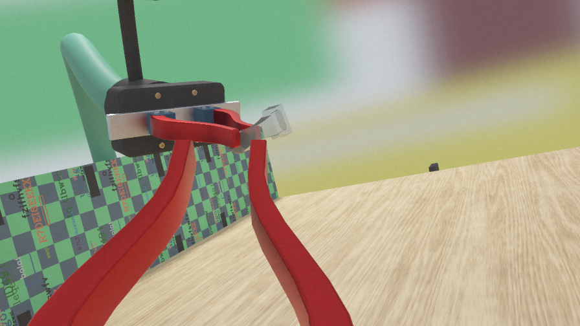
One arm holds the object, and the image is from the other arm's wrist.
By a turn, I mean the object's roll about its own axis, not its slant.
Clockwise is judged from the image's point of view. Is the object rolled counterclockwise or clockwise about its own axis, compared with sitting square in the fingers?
counterclockwise
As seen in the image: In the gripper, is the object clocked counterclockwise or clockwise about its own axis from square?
counterclockwise
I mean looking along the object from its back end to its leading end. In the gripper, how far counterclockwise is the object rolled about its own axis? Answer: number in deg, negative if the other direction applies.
-6
